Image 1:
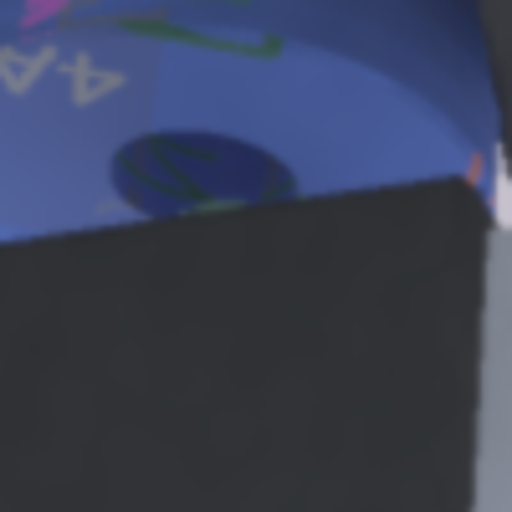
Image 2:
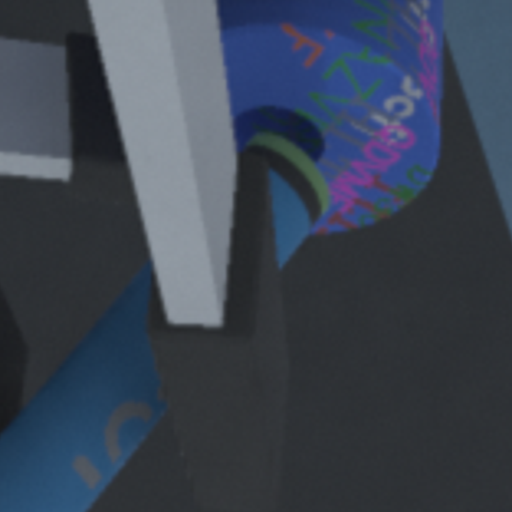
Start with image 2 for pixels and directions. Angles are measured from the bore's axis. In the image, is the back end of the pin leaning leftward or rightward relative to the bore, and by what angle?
Leftward, 30°
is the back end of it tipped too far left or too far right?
left
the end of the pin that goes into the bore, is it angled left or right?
right
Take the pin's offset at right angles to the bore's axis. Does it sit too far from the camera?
No.
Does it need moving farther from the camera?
Yes.
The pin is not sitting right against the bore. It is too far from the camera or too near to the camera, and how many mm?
Too near to the camera, by 2.4 mm.
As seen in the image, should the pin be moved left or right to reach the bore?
Left
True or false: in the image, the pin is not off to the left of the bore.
True
